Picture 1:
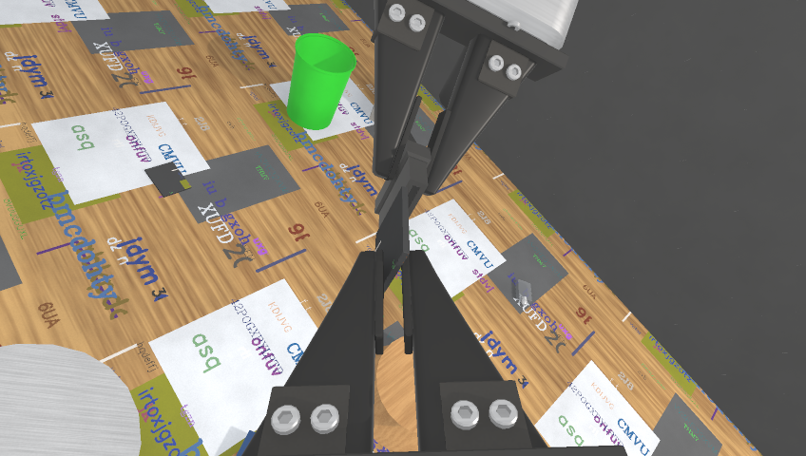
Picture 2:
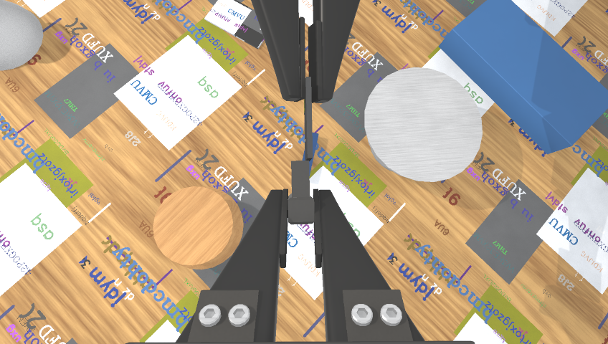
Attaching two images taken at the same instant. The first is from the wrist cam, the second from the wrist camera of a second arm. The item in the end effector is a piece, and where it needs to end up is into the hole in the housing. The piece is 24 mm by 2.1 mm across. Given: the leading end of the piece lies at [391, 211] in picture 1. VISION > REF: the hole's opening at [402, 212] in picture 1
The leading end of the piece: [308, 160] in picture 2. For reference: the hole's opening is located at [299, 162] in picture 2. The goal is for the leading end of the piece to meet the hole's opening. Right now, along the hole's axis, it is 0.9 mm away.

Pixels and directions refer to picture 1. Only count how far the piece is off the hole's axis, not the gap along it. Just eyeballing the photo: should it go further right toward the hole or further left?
It should go further right.
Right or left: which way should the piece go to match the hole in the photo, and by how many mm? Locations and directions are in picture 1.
Right, 4 mm
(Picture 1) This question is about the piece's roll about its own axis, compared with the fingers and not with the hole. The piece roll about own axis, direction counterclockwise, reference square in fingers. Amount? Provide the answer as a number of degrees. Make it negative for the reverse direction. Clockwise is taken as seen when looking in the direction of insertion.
-24
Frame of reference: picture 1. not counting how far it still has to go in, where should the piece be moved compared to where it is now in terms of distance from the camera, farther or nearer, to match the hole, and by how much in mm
farther, 1 mm
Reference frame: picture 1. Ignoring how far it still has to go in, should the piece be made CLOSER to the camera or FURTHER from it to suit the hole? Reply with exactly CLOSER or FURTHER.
FURTHER
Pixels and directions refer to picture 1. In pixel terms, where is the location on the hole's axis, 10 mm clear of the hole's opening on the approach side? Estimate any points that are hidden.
[402, 230]
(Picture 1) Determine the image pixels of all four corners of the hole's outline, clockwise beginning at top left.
[413, 185], [419, 187], [391, 236], [385, 234]
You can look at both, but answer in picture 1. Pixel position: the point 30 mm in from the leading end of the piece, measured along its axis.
[390, 273]
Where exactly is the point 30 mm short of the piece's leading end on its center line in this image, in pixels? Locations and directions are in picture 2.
[307, 89]
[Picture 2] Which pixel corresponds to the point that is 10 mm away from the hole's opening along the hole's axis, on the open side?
[298, 138]
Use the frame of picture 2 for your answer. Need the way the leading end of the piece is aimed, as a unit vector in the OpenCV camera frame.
[0.02, 1.00, -0.02]
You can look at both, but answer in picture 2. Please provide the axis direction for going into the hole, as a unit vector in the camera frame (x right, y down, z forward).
[0.02, 1.00, -0.02]
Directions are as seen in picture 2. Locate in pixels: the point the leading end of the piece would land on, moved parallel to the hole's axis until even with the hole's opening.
[308, 162]
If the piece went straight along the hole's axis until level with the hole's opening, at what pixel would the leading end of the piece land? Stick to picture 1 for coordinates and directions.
[391, 209]
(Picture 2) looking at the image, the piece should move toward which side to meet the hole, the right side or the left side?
the left side
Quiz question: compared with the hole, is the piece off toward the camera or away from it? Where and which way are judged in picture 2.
Away from it
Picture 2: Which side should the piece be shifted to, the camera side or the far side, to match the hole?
The camera side, 1 mm.
